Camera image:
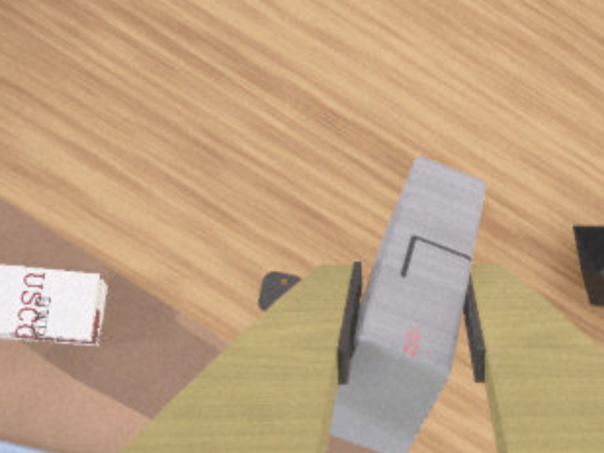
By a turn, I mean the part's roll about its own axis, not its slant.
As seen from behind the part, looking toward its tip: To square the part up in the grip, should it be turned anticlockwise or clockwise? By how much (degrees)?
20° anticlockwise
